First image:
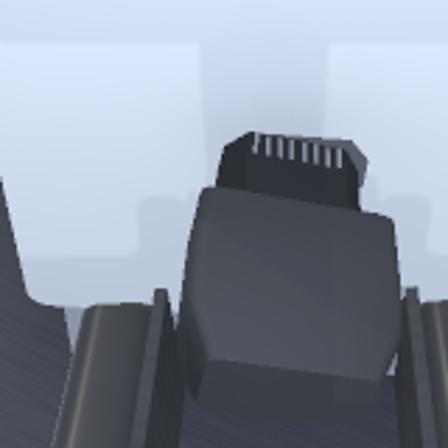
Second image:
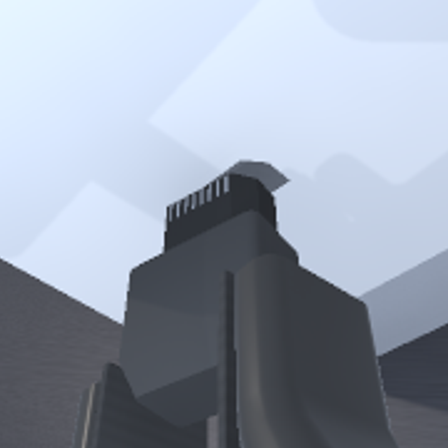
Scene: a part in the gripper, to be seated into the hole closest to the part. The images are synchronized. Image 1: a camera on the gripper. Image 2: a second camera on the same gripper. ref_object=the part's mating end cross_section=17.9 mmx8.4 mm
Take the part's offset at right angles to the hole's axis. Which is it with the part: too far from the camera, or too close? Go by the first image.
Too close to the camera, 2.5 mm.
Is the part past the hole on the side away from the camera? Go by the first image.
No
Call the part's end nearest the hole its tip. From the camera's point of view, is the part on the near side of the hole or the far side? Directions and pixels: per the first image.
The near side.
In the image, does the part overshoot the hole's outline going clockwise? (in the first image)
Yes.
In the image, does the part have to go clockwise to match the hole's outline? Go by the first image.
No.
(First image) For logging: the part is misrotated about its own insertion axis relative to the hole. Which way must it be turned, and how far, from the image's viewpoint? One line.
counterclockwise 9 degrees
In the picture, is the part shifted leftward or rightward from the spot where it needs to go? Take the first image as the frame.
It's shifted leftward.
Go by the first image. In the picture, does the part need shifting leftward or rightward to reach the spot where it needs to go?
It needs shifting rightward.
